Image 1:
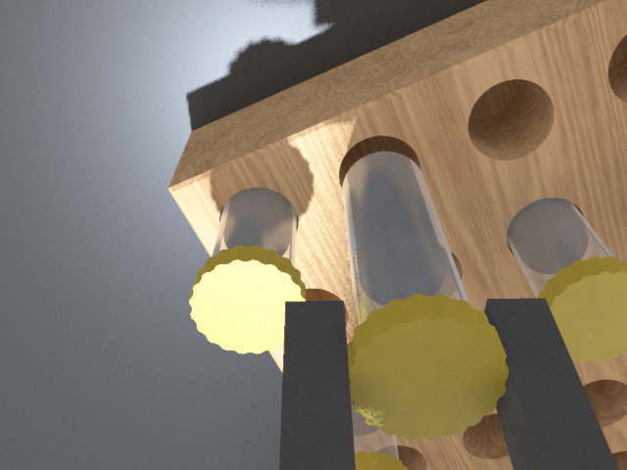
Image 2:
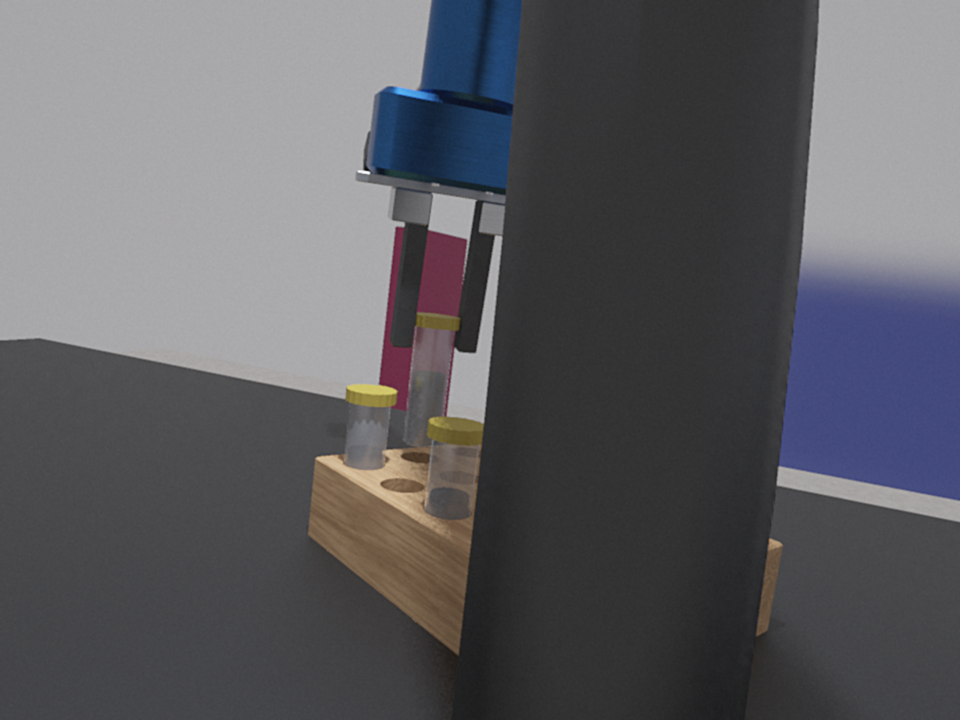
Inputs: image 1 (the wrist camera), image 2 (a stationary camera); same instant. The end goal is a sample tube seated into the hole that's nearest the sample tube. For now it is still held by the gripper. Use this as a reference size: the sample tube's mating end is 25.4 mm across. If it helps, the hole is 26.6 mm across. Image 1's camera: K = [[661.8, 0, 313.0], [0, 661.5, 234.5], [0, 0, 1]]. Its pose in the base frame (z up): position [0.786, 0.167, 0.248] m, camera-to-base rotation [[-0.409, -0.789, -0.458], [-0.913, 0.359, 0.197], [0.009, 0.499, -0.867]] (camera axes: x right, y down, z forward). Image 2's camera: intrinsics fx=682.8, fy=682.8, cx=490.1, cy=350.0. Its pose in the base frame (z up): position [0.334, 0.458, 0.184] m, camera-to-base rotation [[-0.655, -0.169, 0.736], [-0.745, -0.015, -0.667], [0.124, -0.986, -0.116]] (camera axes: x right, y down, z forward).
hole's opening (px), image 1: (379, 174)
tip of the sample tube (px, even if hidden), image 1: (383, 188)
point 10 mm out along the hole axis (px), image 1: (383, 187)
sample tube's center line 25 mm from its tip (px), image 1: (392, 227)
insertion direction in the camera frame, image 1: [-0.01, -0.50, 0.87]
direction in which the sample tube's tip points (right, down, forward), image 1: [-0.01, -0.50, 0.87]
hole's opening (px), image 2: (419, 457)
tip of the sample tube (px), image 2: (421, 443)
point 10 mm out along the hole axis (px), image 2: (421, 443)
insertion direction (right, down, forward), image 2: [-0.12, 0.99, 0.12]
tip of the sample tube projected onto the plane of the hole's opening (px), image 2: (419, 457)
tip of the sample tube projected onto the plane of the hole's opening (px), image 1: (379, 174)
